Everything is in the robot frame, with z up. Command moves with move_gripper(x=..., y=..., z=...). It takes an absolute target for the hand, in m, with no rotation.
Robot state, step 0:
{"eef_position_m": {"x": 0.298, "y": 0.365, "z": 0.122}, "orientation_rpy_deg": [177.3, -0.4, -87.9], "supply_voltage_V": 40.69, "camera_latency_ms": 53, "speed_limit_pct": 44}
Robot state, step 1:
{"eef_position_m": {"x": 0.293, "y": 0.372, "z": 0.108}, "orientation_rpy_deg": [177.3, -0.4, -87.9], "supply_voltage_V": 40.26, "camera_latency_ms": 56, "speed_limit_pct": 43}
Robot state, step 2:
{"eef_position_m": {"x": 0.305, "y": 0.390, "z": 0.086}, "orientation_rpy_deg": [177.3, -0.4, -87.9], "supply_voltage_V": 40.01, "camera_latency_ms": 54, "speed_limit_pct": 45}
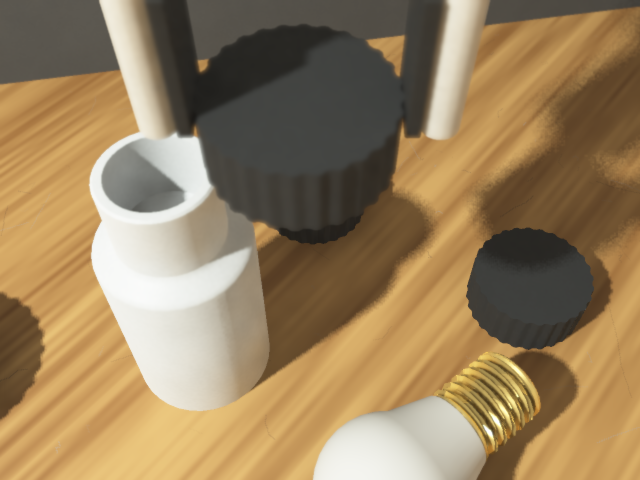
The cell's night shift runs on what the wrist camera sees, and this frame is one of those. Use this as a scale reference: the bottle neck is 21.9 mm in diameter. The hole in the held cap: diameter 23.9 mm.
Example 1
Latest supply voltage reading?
40.01 V
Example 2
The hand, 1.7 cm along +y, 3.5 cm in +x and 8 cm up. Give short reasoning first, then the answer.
Now at {"x": 0.305, "y": 0.390, "z": 0.086}
Move by {"x": 0.035, "y": 0.017, "z": 0.080}
x: 0.305 + 0.035 = 0.340
y: 0.390 + 0.017 = 0.407
z: 0.086 + 0.080 = 0.166
=> move_gripper(x=0.340, y=0.407, z=0.166)
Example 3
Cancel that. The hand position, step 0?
{"x": 0.298, "y": 0.365, "z": 0.122}
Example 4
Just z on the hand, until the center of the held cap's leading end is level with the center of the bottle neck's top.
move_gripper(x=0.305, y=0.390, z=0.072)
